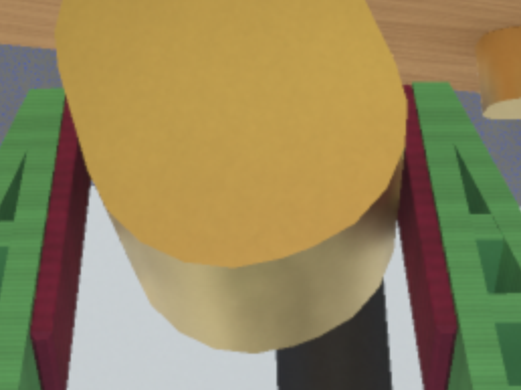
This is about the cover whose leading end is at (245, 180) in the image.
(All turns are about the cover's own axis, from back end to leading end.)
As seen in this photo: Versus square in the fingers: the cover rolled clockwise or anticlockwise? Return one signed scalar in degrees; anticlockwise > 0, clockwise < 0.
18
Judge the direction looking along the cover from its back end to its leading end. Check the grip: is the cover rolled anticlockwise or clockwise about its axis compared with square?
anticlockwise
